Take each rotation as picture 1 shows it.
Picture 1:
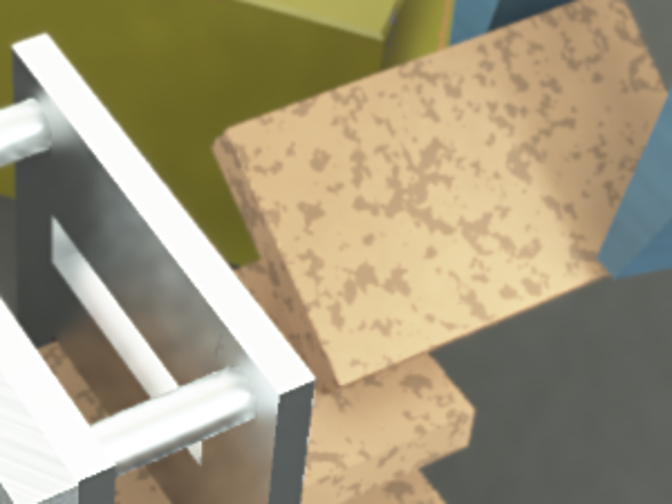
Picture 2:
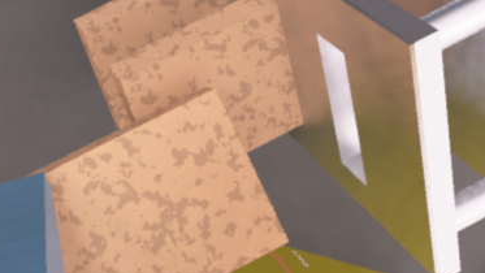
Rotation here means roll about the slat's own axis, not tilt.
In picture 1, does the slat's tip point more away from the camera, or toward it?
Toward

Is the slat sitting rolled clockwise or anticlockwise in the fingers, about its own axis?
Clockwise

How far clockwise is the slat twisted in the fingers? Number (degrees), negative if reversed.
31
